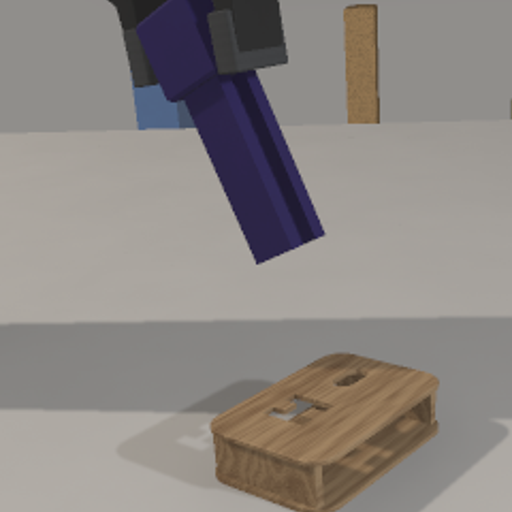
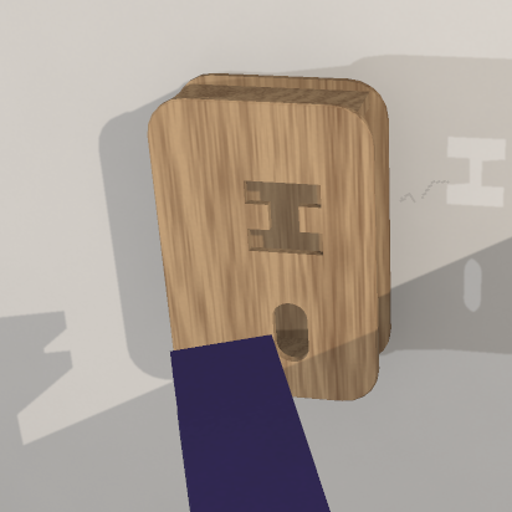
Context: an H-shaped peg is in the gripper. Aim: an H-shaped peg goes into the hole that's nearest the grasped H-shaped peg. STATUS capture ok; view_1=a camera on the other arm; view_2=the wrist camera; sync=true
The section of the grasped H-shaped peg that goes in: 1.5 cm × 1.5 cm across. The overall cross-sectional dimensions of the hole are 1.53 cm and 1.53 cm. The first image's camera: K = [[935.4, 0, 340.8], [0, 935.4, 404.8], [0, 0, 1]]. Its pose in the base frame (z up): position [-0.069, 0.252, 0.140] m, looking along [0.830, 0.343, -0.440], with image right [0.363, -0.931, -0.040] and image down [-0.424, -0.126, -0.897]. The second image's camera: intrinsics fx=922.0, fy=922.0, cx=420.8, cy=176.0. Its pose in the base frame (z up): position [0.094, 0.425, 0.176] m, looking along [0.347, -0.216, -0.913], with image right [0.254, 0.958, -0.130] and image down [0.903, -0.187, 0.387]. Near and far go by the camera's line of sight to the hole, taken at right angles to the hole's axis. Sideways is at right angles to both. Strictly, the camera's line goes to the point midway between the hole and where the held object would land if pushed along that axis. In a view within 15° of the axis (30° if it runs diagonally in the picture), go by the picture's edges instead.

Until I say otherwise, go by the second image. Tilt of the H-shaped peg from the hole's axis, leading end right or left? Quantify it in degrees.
21 degrees left

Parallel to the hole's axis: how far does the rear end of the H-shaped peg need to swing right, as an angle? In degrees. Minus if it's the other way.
-21

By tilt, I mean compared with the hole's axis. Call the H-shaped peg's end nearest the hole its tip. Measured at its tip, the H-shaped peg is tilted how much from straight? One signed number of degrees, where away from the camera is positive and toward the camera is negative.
+14°

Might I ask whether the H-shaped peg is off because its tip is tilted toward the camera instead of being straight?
No

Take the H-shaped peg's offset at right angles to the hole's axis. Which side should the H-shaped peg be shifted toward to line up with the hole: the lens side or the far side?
the lens side

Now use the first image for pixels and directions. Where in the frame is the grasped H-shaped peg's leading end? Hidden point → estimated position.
[291, 249]

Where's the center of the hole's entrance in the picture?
[298, 409]

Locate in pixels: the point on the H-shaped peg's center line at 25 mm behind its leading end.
[254, 165]

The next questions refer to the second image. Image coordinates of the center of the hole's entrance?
[283, 218]

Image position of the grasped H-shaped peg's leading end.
[225, 385]

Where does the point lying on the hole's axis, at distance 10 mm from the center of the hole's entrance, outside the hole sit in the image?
[269, 241]

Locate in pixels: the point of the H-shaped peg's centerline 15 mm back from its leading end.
[239, 445]

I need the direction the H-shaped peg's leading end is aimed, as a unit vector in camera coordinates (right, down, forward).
[-0.31, -0.35, 0.88]

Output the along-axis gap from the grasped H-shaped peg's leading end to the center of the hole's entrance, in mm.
46.8

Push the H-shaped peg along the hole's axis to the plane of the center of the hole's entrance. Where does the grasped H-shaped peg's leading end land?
[302, 244]

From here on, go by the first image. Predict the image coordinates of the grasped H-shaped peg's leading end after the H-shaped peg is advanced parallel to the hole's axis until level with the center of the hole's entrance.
[301, 399]
